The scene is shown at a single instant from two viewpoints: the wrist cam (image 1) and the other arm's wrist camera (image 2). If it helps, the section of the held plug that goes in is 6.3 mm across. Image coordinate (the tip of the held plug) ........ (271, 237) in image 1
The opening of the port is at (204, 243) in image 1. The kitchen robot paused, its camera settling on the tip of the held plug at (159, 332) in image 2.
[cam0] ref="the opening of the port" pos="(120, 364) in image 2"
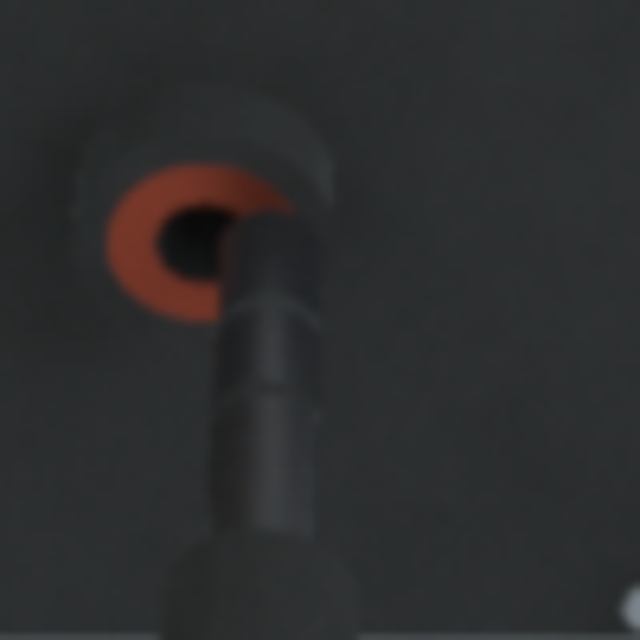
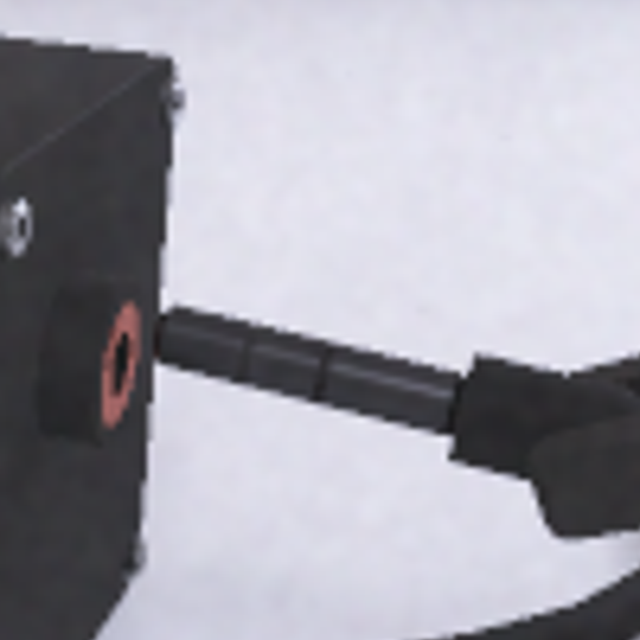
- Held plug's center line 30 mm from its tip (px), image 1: (260, 597)
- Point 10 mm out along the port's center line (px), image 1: (202, 341)
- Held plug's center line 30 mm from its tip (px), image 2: (463, 407)
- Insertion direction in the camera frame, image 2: [-0.91, -0.15, 0.39]
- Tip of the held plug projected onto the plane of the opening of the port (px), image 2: (133, 328)
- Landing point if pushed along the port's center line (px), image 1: (271, 212)
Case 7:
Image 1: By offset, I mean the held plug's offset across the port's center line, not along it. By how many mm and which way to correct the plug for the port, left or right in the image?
4.3 mm left
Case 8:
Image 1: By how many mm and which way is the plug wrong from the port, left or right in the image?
4.3 mm right
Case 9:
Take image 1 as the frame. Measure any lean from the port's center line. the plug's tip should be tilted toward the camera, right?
no
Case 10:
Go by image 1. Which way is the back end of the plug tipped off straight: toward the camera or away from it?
The back end is tipped away from the camera.
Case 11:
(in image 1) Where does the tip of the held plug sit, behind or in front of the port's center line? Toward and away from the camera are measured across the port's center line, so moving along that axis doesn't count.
In front
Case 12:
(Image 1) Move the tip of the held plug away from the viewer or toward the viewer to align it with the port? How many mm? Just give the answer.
Away, 2.5 mm
